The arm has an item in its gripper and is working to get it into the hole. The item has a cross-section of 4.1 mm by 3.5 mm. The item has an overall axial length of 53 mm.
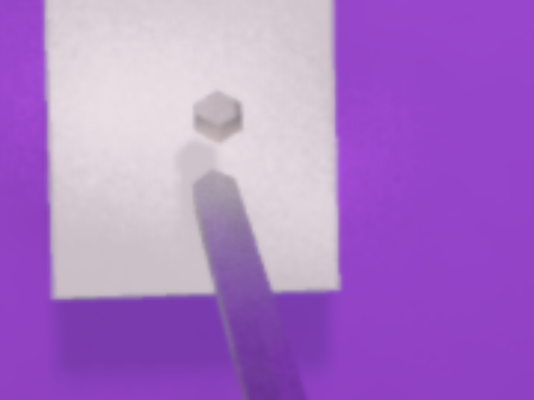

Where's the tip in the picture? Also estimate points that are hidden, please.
(214, 192)
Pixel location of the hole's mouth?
(217, 118)
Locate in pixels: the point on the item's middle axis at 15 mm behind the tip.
(240, 282)
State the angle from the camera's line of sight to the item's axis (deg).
25°
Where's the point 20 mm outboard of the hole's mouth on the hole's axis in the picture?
(214, 214)
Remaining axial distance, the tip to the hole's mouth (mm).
15.7 mm
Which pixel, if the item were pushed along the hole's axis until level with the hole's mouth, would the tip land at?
(217, 118)
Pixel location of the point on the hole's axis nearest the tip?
(215, 191)
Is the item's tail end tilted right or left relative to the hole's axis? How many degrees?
right, 8°
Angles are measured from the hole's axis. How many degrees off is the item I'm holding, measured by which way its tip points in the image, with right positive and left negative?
-8°
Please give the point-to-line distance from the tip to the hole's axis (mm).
0.1 mm
